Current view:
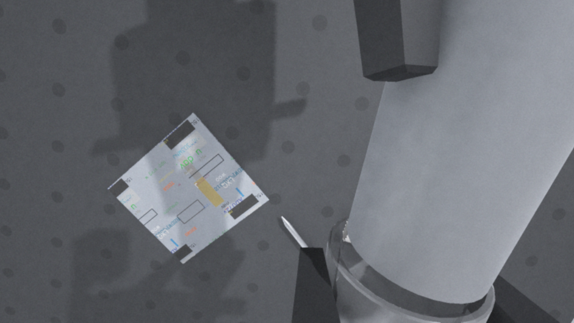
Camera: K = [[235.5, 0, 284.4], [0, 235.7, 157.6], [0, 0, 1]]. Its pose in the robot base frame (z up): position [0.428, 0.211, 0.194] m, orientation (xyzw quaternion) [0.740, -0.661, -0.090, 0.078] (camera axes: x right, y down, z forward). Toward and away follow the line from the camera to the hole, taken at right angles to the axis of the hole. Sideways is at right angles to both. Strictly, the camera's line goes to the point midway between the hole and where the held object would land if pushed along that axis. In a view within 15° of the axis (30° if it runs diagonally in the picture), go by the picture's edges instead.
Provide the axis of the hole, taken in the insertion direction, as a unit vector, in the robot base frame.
[-0.99, -0.06, -0.12]

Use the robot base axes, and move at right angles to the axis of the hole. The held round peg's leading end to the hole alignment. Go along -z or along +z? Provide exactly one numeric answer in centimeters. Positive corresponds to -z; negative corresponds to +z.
+0.25

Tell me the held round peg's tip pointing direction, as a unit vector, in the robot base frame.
[-0.99, 0.03, -0.12]

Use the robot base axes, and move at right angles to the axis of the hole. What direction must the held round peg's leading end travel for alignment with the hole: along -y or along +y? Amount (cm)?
+y, 0.02 cm

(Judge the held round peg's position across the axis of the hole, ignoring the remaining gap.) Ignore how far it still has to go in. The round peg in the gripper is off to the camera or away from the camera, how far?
To the camera, 2.0 mm.

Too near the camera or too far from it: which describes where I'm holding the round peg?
Too near the camera.

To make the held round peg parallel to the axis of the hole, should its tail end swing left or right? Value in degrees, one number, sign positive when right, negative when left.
-4.1

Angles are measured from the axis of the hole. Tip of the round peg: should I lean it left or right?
Right.

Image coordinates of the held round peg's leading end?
x=410, y=244

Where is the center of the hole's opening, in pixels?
x=401, y=251

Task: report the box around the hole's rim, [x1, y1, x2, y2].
[340, 216, 475, 308]

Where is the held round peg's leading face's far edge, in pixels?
x=417, y=217

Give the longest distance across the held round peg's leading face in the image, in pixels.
156 px

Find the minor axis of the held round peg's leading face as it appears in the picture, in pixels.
69 px

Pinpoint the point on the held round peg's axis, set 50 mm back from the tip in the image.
x=502, y=13

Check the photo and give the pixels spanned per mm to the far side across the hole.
2.3

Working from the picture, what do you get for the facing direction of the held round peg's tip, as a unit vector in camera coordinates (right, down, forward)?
[-0.13, 0.93, 0.35]

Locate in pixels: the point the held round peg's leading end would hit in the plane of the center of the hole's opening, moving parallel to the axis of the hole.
x=406, y=258

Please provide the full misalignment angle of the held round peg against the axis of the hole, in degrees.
4.7°
